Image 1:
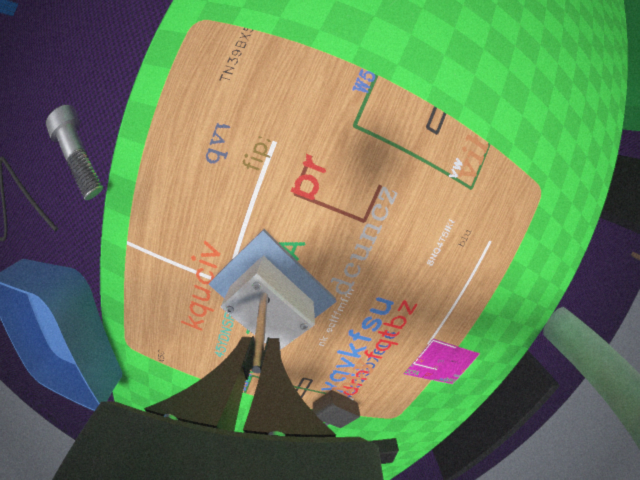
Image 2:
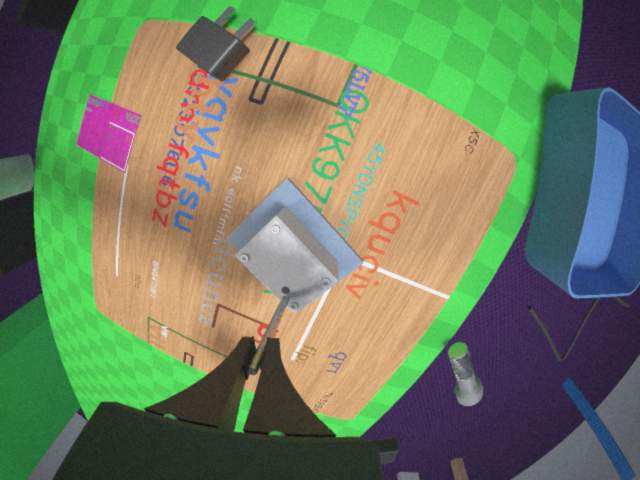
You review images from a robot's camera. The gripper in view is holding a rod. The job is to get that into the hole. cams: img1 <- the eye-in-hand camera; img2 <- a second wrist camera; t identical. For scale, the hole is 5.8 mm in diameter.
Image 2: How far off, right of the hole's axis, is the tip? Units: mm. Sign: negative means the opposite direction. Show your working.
Tip at [285, 299], hole at [285, 290]
Gap along the axis ≈ 2.9 mm
Pushed straight in, it lands at [286, 296]
Its miss has a component of 3.0 px right
Scale that way ≈ 1.53 px/mm
Offset = 3.0 / 1.53 = 2.0 mm
Final answer: 2.0
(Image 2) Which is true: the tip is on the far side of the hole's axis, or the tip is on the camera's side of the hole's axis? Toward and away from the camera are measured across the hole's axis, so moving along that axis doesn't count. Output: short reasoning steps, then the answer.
Image 2: tip at [285, 299], hole at [285, 290]
Image 1: tip at [264, 295], hole at [265, 299]
Let g be the gap along the axis, d the offset away from image 2's camera, and s the offset to the right in image 2
s ≈ 1.9 mm
In image 2 it looks 5.4 mm out along the axis: 0.52 g + 0.85 d - 0.01 s = 5.4
In image 1 it looks -2.4 mm out along the axis: 0.54 g - 0.84 d - 0.05 s = -2.4
Solving: g = 2.9 mm, d = 4.6 mm
Final answer: far side
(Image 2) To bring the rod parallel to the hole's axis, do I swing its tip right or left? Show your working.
Tip at [285, 299]
50 mm back along its center line: [262, 349]
If it were straight, that would be at [268, 350]
The difference has a component of 6.3 px left
At about 2.03 px/mm, that's 6.3 / 2.03 = 3.1 mm
Its back end leans asin(3.1 / 50) = 4° that way, so its tip points right
Final answer: left
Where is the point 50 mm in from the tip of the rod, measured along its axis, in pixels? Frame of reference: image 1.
[258, 346]
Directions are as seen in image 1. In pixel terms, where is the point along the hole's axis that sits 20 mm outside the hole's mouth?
[262, 317]
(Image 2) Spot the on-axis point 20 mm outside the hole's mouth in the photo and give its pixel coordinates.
[279, 306]
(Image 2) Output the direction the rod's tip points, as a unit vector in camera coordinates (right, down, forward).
[0.13, -0.32, 0.94]
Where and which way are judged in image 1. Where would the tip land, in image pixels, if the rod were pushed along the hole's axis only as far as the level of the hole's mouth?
[264, 293]
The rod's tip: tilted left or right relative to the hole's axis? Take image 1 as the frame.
left
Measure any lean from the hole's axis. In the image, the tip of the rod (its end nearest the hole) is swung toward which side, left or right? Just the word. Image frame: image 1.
left
